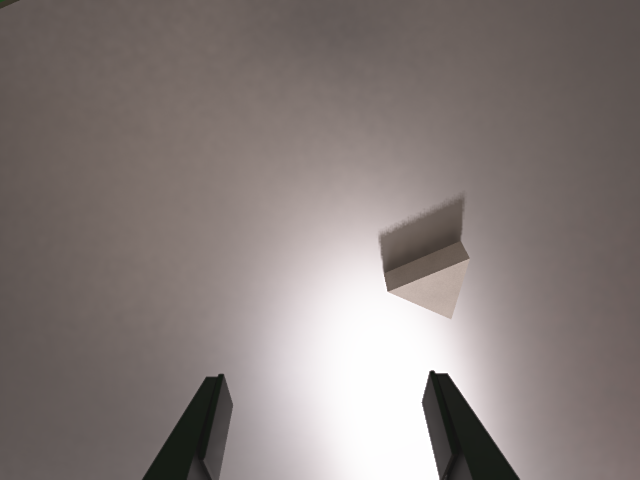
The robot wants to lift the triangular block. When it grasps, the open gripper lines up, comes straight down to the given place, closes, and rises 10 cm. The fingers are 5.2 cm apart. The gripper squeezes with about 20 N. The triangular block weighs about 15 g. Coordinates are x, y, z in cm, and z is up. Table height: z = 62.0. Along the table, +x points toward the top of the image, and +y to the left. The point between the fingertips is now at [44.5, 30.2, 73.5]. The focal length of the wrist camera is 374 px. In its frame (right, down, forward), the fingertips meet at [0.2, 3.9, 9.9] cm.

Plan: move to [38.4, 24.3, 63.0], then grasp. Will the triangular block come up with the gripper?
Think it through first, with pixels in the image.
Open fingertips: [378, 283] and [467, 281]
Their height above the table: 1.0 cm
Way in: clear.
The fingers overlap it by 0.6 cm from their tips.
Width at the pads: 4.1 cm
Once gripped, the pads press on it head-on.
Weight: about 15 g
Center of mass: [432, 281], 0.6 cm horizontally from the middle of where it's gripped
The pads can hold that.
Answer: Yes
